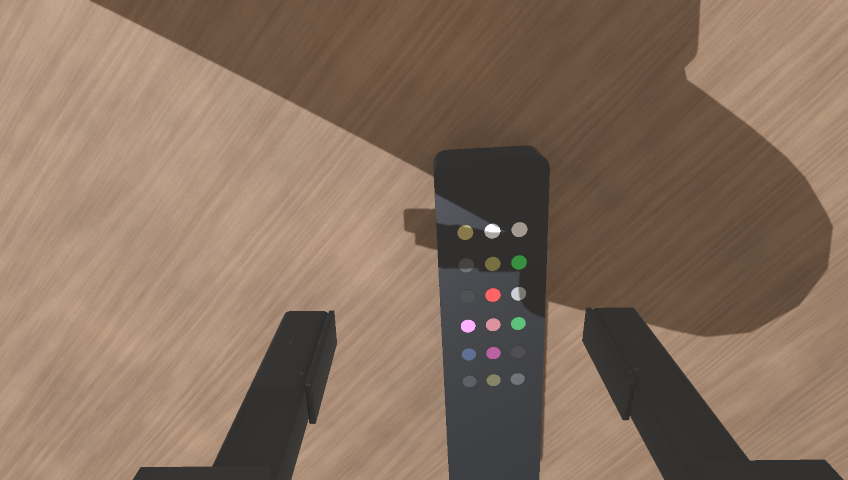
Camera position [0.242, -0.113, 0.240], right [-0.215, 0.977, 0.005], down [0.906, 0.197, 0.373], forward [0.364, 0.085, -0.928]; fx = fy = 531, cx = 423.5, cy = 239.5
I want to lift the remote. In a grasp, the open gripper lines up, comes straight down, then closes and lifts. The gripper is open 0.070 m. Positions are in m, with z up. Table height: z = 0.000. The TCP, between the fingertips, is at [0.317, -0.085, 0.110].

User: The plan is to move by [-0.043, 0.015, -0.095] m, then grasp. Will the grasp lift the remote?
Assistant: No.

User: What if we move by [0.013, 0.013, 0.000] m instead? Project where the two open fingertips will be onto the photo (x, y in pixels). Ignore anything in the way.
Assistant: [372, 372] and [610, 369]

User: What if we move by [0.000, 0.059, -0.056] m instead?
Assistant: [507, 279] and [687, 277]

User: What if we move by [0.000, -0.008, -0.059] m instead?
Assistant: [339, 242] and [521, 240]

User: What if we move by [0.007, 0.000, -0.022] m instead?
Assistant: [342, 309] and [558, 306]
